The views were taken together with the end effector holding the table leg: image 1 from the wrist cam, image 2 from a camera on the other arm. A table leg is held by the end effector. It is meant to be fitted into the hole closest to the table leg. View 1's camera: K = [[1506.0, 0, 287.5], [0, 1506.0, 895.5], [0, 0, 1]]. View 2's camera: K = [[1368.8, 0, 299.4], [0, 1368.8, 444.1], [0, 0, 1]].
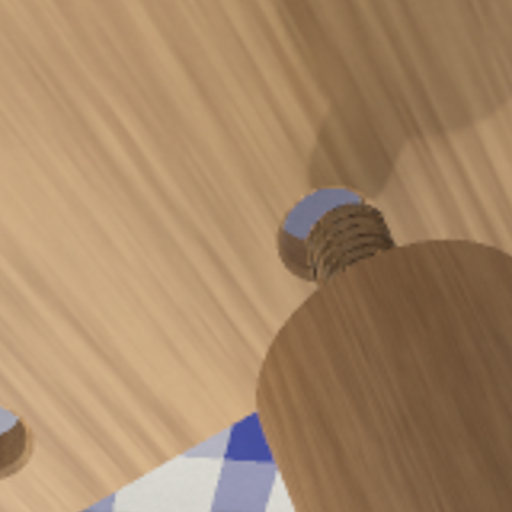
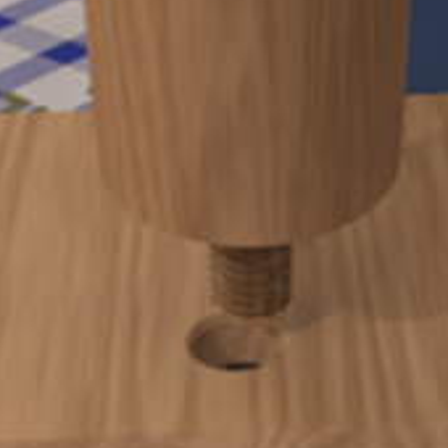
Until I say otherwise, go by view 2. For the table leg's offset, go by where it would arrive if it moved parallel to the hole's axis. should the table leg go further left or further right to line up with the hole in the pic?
further left
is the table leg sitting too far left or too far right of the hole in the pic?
too far right
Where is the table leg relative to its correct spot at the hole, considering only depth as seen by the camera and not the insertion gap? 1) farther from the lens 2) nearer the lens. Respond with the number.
1
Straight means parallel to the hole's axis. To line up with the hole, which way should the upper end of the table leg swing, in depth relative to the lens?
Away from the lens
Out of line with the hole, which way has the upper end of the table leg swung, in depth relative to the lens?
Toward the lens
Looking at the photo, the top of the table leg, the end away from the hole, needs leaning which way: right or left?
left
